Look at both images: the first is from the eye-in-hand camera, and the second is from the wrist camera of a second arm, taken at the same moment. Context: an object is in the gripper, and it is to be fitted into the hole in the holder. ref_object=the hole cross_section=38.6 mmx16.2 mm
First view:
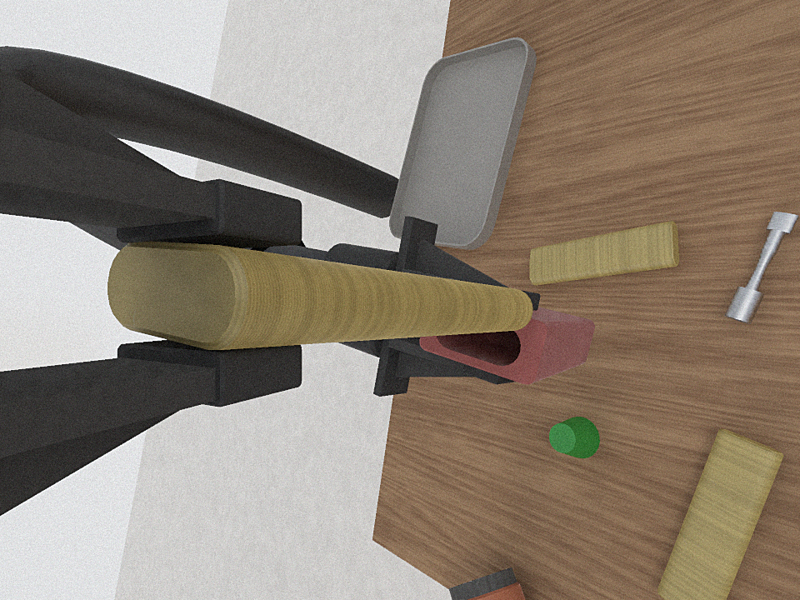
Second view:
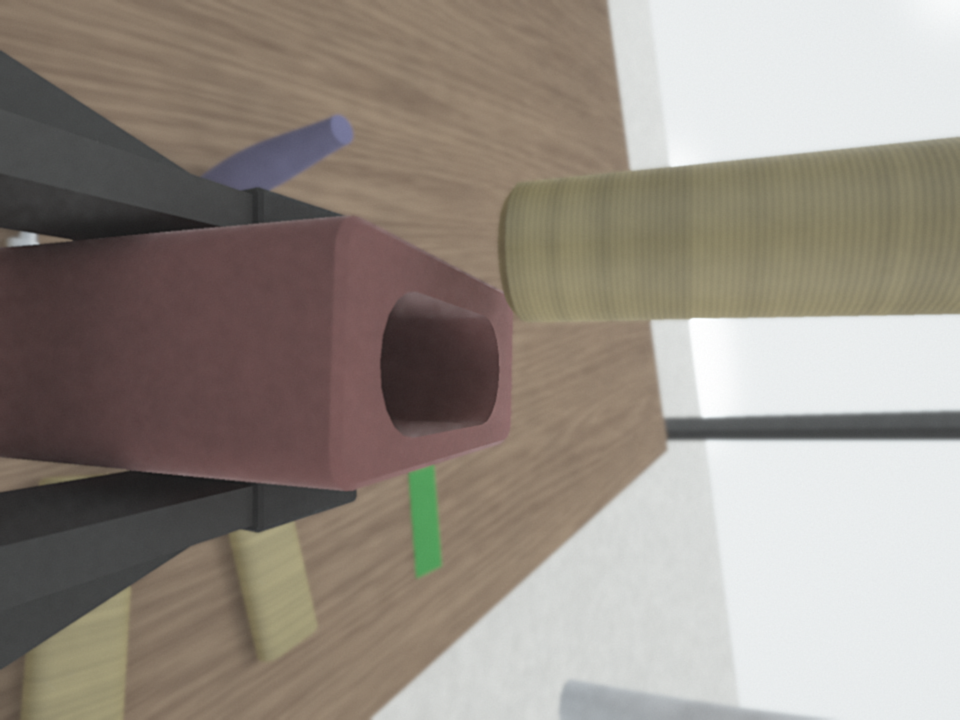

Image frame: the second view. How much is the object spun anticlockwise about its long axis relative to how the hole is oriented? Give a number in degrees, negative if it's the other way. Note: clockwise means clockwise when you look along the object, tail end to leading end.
+8

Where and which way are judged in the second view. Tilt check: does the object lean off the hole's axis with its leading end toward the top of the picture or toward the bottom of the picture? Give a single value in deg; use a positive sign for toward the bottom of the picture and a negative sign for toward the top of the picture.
0

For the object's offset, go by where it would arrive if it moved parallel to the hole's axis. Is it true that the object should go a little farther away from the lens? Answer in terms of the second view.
No

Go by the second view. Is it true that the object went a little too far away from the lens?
Yes

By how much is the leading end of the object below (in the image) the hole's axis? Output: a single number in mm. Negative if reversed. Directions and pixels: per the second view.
-13.8

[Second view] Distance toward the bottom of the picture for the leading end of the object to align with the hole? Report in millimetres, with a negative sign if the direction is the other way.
+13.8
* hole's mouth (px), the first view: [476, 338]
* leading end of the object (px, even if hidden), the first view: [485, 306]
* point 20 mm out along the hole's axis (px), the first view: [454, 340]
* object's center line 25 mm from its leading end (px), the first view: [456, 305]
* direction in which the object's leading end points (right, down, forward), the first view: [0.55, 0.03, 0.84]
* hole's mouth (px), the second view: [454, 367]
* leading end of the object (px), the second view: [539, 260]
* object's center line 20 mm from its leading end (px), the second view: [699, 251]
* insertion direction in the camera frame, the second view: [-0.94, -0.01, 0.34]
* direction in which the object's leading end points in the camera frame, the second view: [-0.94, 0.00, 0.34]
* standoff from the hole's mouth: 9.9 mm
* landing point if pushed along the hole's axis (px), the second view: [469, 264]
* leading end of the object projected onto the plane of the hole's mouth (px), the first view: [495, 307]

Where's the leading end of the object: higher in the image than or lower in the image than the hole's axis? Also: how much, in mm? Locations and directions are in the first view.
higher, 12.5 mm

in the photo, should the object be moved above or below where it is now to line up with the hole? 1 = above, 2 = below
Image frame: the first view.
2

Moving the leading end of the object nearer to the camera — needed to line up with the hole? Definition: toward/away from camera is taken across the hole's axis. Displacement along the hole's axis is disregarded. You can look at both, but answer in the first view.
no

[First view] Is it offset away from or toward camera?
Toward
